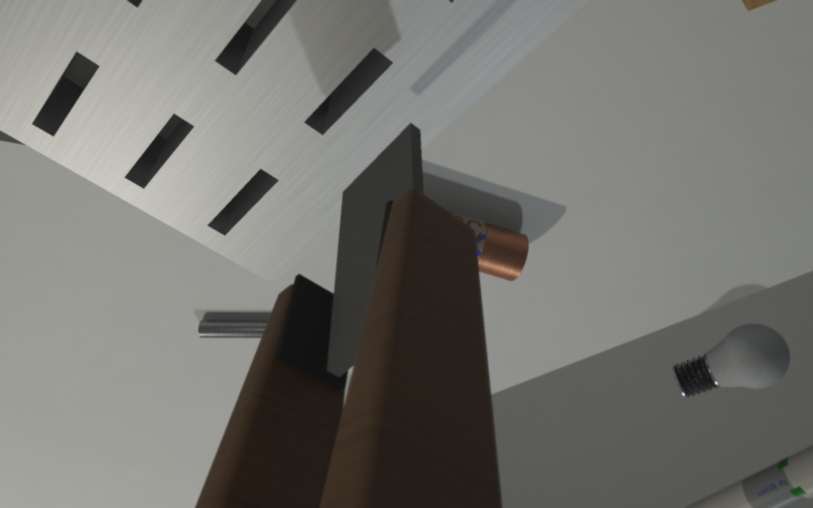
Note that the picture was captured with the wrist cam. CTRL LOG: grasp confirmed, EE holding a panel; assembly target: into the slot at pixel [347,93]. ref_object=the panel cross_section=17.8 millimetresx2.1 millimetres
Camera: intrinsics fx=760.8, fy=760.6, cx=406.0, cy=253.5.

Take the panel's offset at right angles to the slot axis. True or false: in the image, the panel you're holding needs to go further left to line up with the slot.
True
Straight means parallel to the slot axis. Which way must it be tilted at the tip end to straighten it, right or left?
right
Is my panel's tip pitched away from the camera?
Yes.
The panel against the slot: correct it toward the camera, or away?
toward the camera
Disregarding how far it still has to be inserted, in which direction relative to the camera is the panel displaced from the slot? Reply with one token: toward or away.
away
